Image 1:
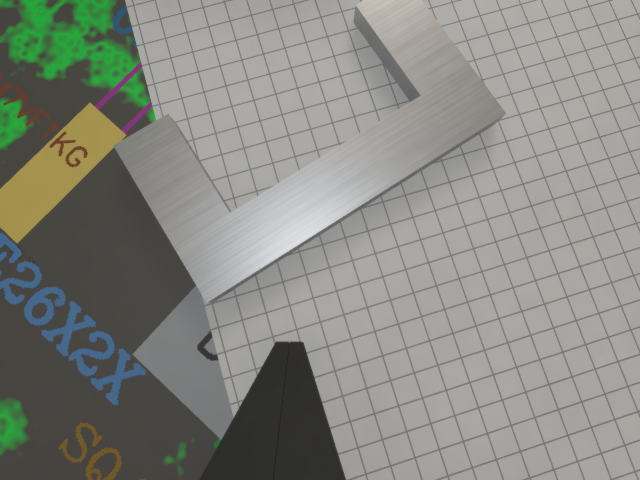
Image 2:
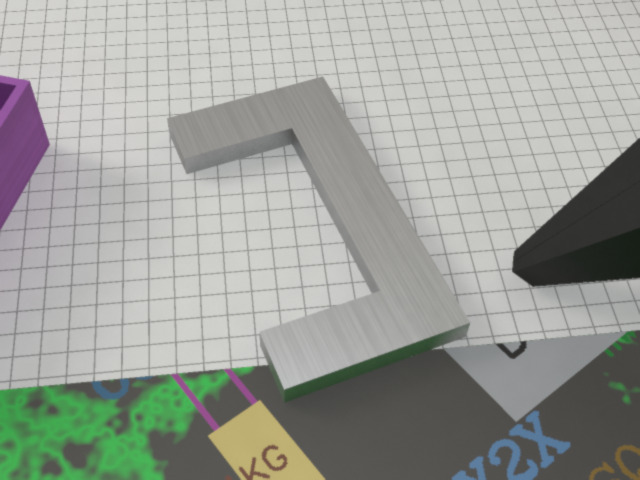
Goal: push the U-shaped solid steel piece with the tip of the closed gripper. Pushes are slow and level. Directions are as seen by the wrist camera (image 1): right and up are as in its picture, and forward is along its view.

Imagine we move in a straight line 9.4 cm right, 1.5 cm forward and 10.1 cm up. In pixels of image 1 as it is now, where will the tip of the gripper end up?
(510, 107)

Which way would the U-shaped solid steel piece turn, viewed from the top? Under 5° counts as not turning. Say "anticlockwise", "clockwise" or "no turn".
no turn
